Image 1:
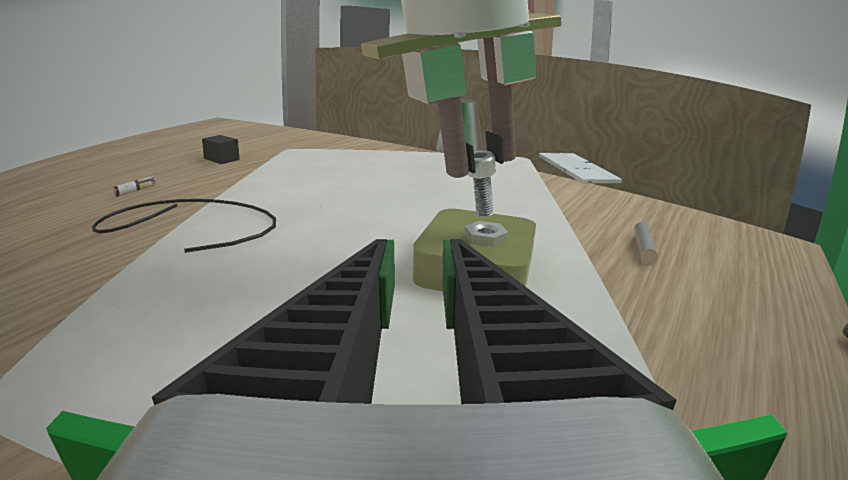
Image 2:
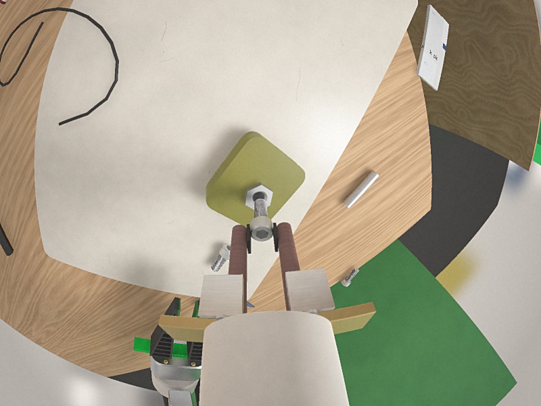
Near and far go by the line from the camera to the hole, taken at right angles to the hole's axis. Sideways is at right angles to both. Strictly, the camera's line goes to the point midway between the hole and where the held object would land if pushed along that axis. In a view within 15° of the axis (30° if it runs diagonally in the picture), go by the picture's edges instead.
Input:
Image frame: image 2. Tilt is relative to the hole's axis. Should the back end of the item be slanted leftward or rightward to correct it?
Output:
It should be slanted rightward.
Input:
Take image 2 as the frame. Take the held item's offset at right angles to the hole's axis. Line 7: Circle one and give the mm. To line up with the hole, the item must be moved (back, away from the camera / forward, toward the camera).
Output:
Back, away from the camera, 1 mm
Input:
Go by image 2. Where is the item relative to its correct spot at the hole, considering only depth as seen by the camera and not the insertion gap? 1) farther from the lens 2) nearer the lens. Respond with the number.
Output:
2
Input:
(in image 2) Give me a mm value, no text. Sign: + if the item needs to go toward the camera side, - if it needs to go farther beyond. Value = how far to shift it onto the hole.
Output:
-1
